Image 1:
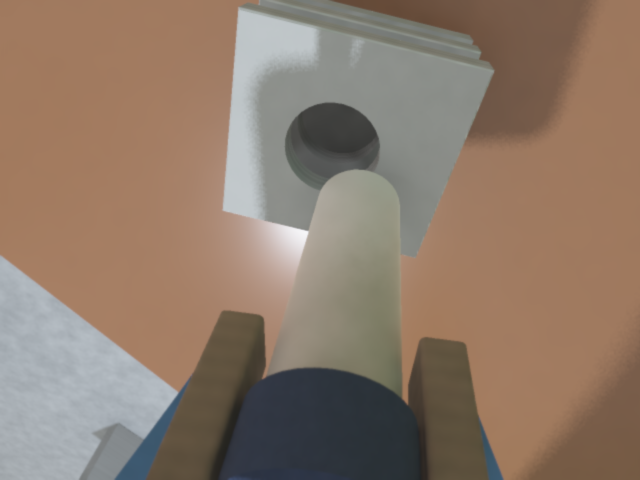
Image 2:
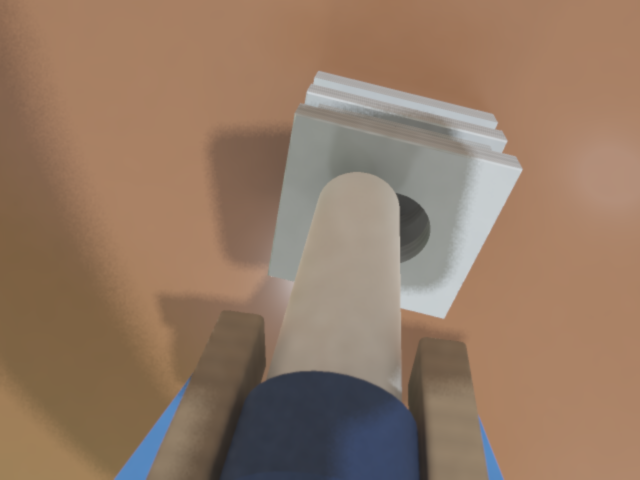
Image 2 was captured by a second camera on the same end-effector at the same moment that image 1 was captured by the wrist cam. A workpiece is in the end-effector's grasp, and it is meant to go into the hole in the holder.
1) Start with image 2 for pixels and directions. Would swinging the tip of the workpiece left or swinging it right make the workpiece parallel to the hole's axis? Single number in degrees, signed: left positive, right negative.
0

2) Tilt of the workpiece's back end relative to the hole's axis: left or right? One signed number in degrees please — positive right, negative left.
0

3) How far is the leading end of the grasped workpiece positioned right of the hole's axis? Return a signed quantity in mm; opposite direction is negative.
-7

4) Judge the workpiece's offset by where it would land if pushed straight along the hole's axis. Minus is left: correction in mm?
7 mm

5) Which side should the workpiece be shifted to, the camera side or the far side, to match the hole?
The far side, 10 mm.

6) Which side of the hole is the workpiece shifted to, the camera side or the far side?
The camera side, 10 mm.
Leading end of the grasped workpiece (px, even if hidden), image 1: (358, 204)
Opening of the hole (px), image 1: (331, 150)
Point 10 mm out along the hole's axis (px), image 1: (325, 170)
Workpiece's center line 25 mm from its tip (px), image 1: (348, 278)
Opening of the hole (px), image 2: (385, 230)
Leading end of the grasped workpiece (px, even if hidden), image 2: (358, 206)
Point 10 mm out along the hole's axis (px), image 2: (385, 255)
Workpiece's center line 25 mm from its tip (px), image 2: (348, 280)
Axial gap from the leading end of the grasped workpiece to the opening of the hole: 6 mm
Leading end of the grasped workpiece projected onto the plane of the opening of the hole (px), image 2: (360, 193)
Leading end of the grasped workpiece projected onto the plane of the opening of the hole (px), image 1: (360, 191)
